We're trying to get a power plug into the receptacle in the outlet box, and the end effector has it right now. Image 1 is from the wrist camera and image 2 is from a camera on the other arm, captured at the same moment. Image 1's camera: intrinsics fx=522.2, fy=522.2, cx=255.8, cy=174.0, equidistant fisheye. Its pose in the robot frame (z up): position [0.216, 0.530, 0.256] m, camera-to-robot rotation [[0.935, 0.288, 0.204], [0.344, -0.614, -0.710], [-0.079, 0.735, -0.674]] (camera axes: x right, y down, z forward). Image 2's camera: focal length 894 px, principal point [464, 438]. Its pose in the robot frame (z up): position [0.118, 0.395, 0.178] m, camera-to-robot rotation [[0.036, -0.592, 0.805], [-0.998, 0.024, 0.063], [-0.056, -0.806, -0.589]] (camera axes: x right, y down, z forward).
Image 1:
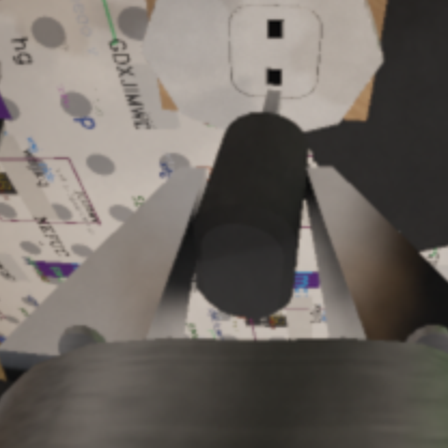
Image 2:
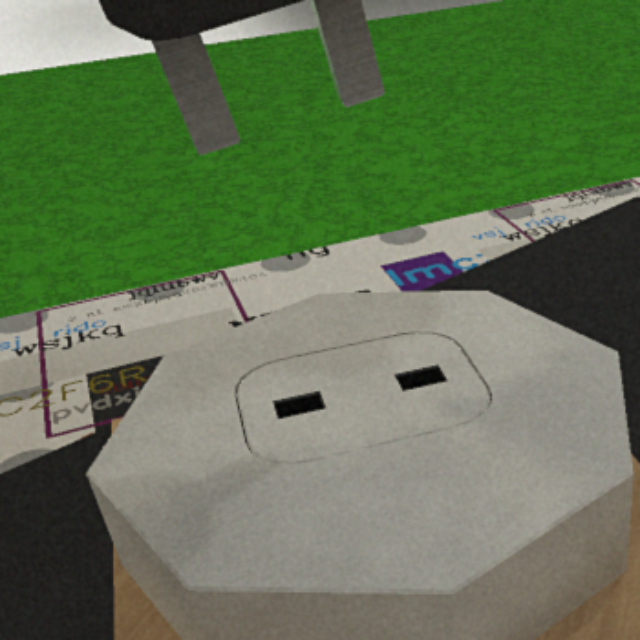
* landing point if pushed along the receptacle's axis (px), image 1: [280, 45]
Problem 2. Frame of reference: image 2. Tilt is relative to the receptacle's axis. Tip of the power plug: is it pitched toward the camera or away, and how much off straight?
Away, 5°
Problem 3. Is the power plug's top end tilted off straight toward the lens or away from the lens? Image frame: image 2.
Toward the lens, 5 degrees.
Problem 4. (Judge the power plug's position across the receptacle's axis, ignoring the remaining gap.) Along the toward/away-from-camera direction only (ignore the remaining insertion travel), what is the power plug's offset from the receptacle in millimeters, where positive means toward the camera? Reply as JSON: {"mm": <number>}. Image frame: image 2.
{"mm": -1.4}
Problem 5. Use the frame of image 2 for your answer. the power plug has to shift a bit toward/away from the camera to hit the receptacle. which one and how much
toward, 1.4 mm
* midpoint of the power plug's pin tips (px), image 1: [273, 130]
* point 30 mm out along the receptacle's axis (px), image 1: [269, 104]
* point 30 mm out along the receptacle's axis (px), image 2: [337, 230]
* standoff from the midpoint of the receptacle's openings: 46.8 mm
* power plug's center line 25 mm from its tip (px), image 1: [262, 181]
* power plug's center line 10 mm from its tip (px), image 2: [268, 52]
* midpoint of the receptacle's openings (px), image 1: [274, 53]
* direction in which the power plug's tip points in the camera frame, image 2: [0.19, 0.72, 0.67]
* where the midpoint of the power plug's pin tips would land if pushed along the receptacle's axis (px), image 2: [336, 390]
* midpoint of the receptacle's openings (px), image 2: [361, 391]
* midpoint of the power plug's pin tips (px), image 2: [291, 121]
